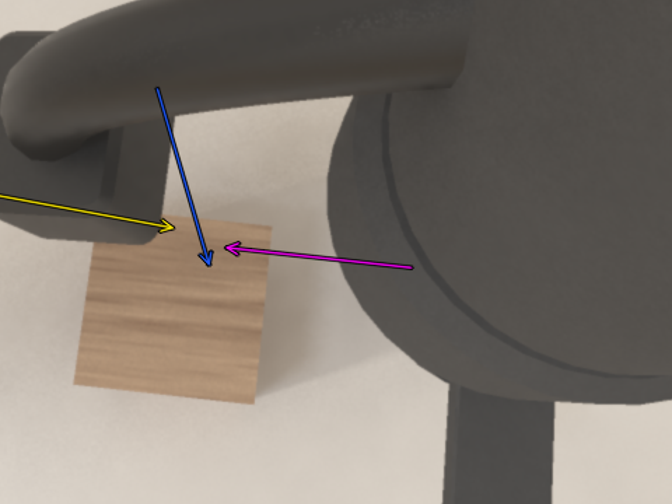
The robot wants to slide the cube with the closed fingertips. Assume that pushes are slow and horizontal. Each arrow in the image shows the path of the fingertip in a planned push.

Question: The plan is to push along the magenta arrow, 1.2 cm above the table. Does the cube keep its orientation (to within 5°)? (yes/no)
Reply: no
